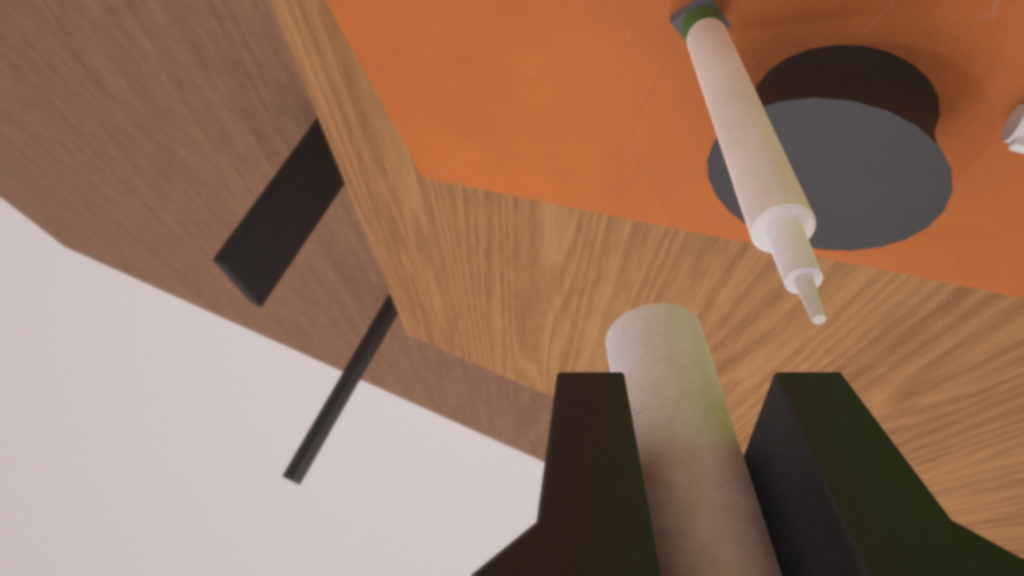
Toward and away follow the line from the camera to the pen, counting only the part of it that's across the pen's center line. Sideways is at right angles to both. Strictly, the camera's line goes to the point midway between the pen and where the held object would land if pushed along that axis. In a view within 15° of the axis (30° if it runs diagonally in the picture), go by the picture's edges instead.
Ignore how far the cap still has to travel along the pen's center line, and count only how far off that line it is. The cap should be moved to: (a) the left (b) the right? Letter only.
b
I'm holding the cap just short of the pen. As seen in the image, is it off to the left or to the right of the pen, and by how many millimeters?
To the left, 20 mm
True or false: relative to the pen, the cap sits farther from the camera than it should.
False
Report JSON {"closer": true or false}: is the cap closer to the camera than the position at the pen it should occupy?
{"closer": true}
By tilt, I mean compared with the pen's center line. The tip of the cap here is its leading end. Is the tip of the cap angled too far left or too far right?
Too far left
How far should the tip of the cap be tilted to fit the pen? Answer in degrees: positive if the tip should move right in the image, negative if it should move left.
+4.4°
